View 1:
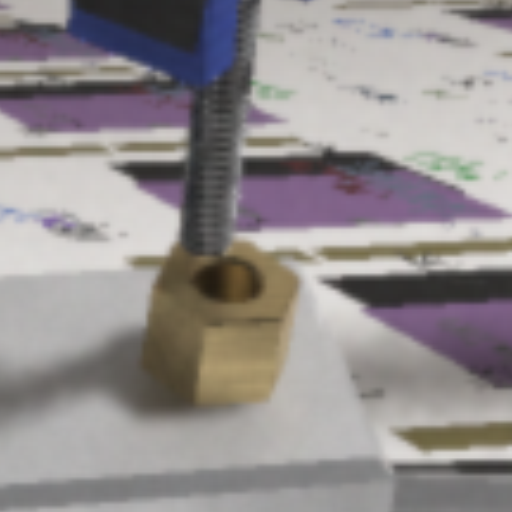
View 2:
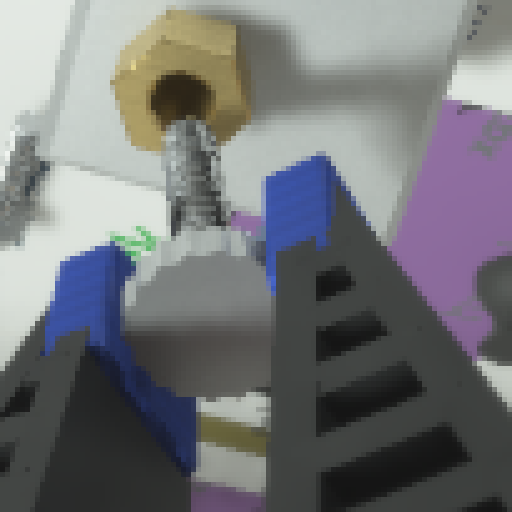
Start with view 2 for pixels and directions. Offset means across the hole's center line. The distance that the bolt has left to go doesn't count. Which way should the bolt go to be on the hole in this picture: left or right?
left
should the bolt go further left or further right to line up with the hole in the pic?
further left
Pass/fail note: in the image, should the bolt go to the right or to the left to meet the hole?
To the left
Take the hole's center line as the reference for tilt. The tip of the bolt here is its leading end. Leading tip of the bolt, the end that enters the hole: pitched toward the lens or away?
Away
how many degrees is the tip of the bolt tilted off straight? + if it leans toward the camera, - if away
-6°
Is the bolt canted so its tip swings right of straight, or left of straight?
Left
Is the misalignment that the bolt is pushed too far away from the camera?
Yes
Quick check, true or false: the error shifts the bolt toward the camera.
False
